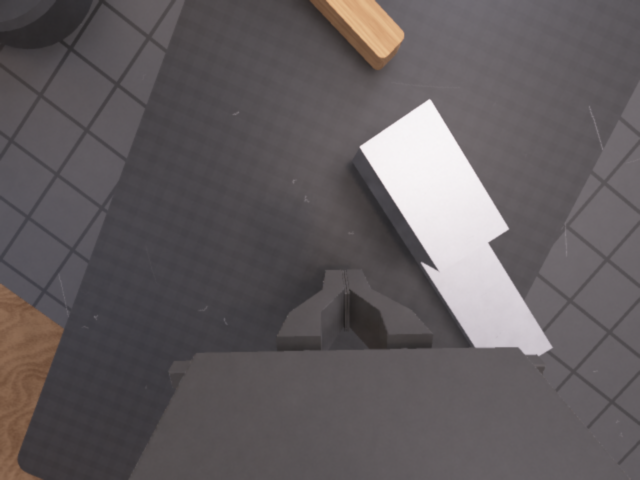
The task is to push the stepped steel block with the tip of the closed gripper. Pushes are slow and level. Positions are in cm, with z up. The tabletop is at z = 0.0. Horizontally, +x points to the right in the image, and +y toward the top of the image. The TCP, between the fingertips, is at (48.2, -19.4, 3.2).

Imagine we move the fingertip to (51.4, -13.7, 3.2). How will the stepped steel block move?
It slides, and turns clockwise by about 15° (seen from above).
